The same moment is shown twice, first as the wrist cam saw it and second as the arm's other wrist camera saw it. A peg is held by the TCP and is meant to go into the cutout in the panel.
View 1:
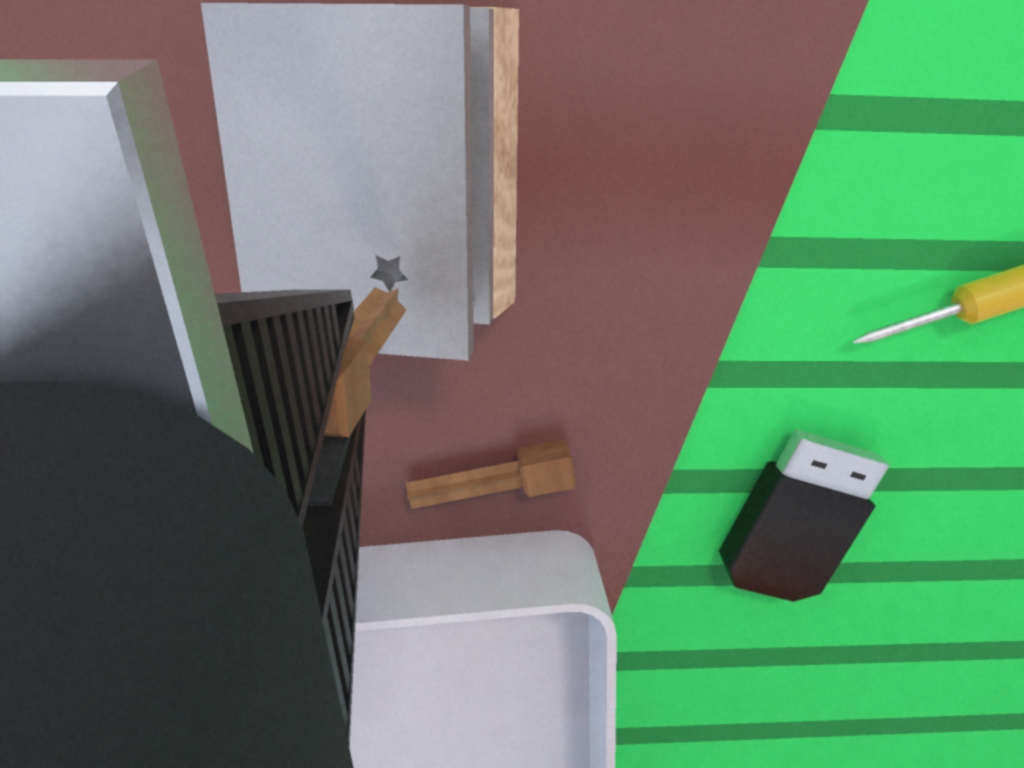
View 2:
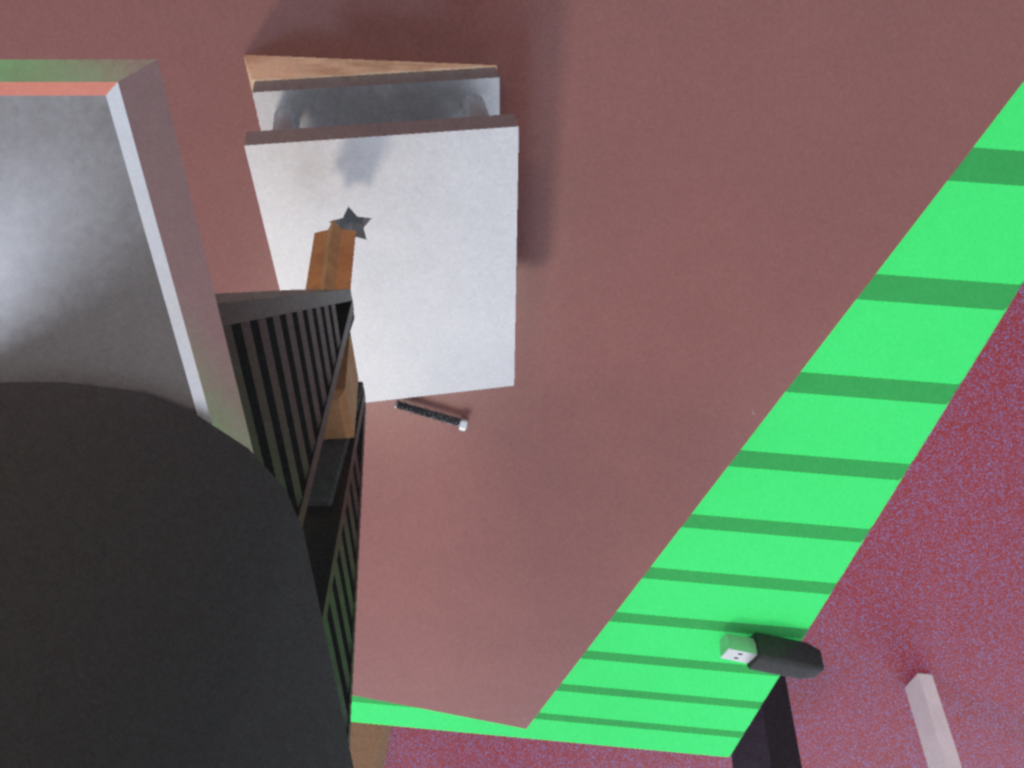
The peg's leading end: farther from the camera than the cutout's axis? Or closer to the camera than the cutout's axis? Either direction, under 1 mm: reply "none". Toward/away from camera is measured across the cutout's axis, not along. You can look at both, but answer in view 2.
Closer
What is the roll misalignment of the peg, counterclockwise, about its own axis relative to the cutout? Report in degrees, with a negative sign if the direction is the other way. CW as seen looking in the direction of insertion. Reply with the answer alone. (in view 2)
0
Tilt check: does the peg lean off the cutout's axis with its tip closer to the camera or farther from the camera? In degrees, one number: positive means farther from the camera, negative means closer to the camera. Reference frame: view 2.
-1
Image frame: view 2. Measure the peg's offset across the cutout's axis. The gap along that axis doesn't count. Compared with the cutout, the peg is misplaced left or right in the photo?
Left
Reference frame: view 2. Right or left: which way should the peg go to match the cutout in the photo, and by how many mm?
Right, 2.8 mm
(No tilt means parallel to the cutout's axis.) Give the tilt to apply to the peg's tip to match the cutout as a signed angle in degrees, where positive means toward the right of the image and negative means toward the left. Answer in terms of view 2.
-5°
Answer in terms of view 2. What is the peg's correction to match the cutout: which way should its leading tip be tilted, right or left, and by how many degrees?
Left, 5 degrees
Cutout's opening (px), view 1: (388, 272)
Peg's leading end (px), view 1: (387, 303)
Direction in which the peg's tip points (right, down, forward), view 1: [0.09, -0.41, 0.91]
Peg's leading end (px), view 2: (336, 237)
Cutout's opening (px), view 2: (351, 225)
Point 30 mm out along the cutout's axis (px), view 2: (355, 324)
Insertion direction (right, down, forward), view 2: [-0.17, -0.69, 0.71]
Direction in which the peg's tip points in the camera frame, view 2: [-0.09, -0.70, 0.71]
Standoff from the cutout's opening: 8.9 mm
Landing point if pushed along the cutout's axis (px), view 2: (335, 211)
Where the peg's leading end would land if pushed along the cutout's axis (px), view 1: (401, 289)
